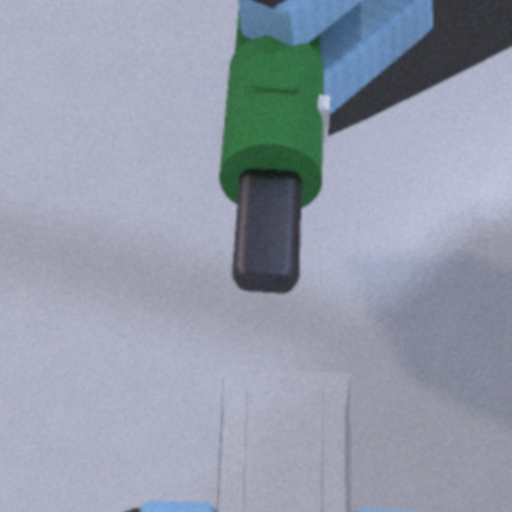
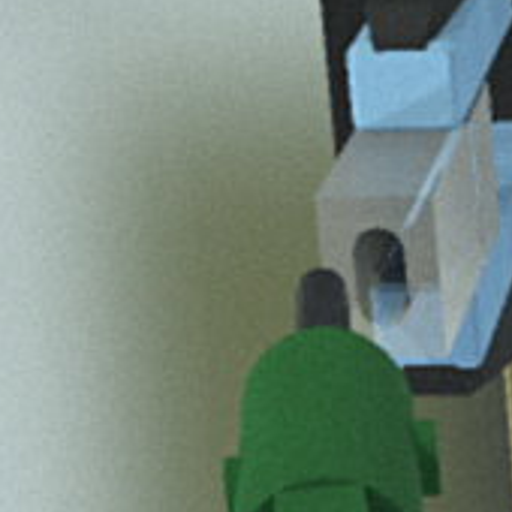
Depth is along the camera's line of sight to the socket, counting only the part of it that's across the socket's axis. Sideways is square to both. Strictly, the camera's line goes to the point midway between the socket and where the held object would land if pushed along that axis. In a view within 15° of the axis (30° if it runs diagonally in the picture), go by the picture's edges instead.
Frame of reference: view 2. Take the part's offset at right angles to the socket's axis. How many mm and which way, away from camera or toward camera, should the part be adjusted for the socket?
1.2 mm away from the camera.
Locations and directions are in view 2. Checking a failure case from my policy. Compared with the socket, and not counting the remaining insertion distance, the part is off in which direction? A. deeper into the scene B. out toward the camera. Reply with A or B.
B
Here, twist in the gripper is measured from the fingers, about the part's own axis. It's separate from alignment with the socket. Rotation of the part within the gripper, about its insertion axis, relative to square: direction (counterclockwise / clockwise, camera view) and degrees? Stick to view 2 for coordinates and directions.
counterclockwise, 7.6°
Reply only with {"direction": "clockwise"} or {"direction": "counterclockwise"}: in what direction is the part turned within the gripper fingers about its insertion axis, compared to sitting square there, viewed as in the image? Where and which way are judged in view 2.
{"direction": "counterclockwise"}
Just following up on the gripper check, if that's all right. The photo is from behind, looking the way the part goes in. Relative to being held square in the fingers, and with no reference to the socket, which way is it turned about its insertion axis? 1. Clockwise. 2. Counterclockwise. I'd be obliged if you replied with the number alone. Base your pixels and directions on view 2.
2
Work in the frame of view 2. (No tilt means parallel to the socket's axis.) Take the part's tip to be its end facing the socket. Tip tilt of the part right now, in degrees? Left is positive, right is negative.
+11.1°
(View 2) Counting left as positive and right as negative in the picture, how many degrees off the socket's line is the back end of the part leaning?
-11.1°
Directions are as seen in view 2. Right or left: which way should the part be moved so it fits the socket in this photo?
right
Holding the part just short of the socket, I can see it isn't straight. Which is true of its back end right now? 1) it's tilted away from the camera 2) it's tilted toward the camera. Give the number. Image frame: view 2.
2
